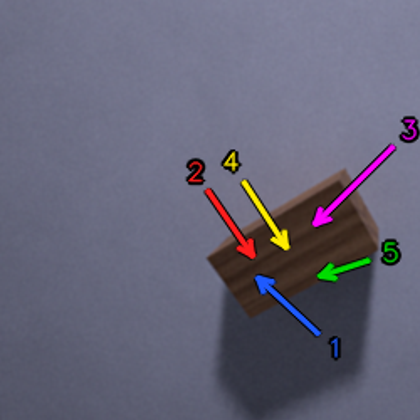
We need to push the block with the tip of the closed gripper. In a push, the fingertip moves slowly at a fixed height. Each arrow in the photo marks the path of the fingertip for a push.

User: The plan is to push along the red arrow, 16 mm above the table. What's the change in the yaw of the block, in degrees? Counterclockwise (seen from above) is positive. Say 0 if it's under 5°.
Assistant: 29
